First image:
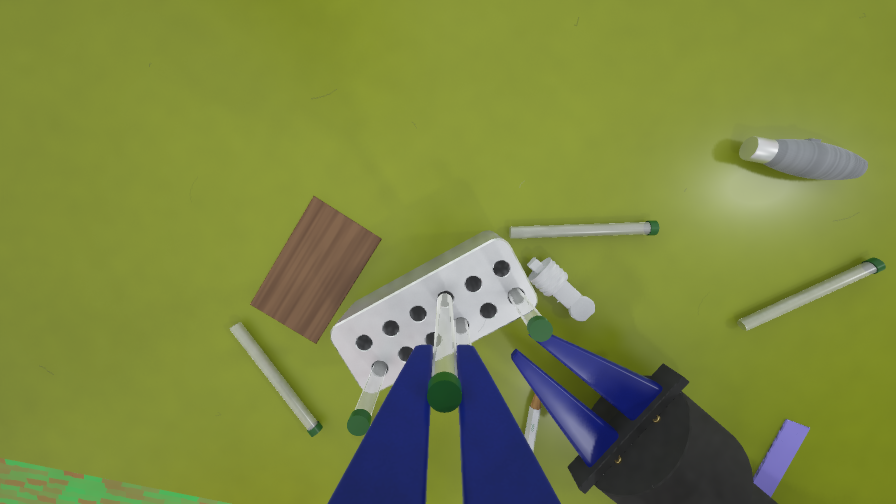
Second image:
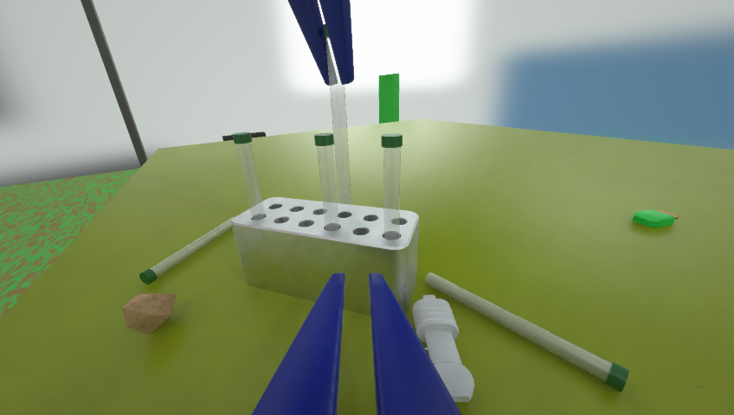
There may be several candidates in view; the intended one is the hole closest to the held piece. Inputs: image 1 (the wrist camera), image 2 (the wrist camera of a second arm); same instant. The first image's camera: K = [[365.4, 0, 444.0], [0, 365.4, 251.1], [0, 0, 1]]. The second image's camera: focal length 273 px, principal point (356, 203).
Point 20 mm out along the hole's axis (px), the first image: (445, 309)
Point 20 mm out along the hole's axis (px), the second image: (342, 185)
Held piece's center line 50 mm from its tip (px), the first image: (444, 334)
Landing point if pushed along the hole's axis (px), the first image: (444, 296)
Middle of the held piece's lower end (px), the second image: (345, 202)
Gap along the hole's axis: 8.1 mm
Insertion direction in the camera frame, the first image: [0.00, -0.15, 0.99]

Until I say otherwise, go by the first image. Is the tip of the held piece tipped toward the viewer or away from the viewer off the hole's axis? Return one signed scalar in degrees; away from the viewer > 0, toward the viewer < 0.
0
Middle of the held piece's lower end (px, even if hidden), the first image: (444, 300)

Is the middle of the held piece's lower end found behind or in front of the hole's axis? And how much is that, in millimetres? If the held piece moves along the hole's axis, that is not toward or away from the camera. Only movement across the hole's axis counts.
In front, 1.7 mm
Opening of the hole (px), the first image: (445, 299)
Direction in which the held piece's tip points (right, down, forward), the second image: [0.05, 0.92, 0.39]
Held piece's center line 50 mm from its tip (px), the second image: (339, 122)
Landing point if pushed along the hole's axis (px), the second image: (345, 213)
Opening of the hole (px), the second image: (344, 214)
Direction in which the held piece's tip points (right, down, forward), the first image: [0.00, -0.15, 0.99]

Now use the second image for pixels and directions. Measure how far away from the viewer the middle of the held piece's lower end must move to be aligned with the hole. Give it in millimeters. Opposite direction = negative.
-1.3

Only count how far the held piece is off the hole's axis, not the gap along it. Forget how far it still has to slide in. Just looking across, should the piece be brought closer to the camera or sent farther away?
closer
